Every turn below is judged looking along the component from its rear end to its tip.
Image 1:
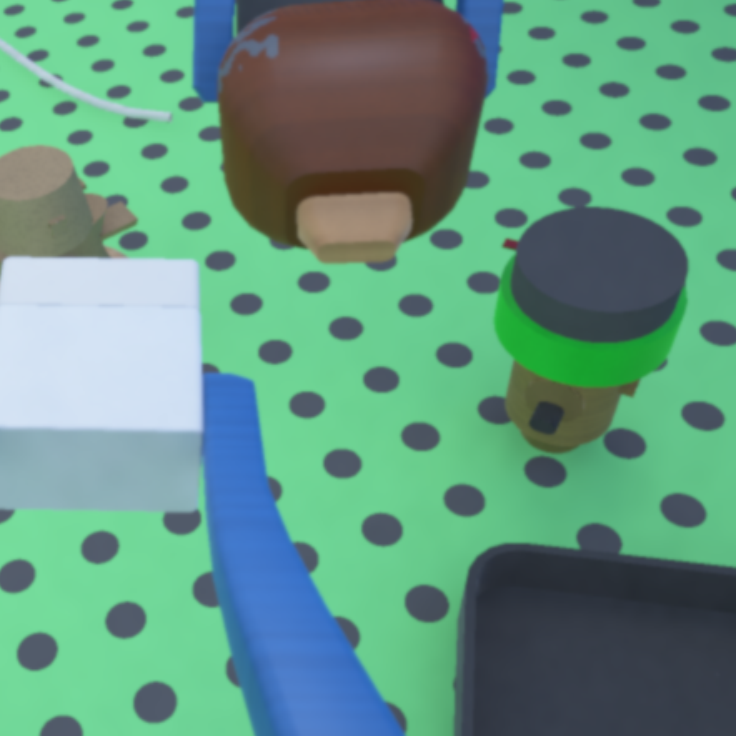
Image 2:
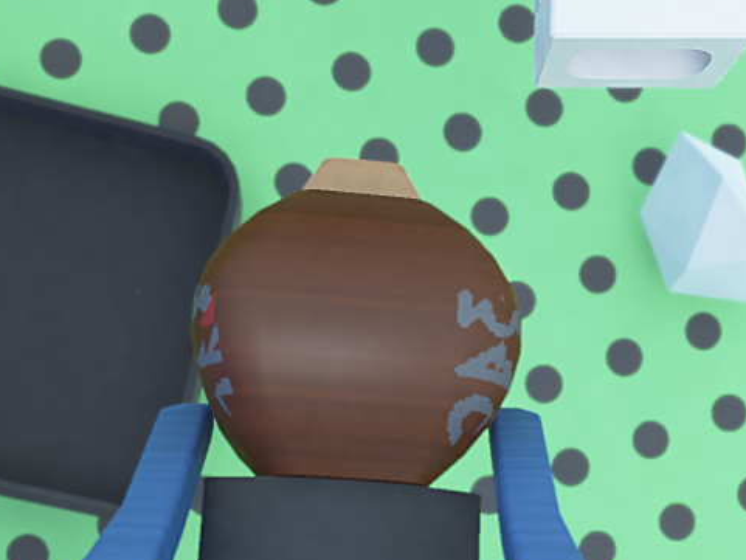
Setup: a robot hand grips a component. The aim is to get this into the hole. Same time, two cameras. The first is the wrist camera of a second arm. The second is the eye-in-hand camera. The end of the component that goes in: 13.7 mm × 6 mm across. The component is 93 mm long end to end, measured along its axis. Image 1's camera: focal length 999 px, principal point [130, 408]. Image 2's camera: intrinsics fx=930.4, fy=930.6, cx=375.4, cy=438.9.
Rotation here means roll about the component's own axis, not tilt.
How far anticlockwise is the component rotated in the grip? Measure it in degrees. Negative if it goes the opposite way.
-7
